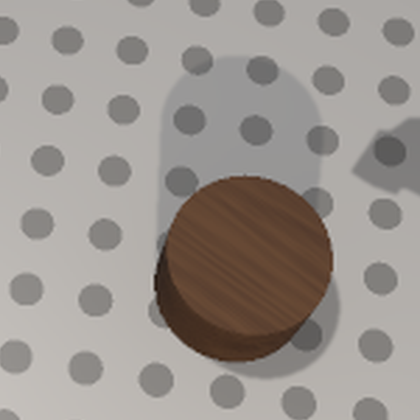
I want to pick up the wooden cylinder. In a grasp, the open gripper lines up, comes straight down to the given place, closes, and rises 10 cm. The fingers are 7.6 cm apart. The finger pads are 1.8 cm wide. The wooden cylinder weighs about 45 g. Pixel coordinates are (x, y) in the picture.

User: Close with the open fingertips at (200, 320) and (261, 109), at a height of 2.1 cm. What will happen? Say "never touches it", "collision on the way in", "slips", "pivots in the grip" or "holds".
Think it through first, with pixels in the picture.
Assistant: Way in: a finger hits the wooden cylinder at (234, 317).
Answer: collision on the way in
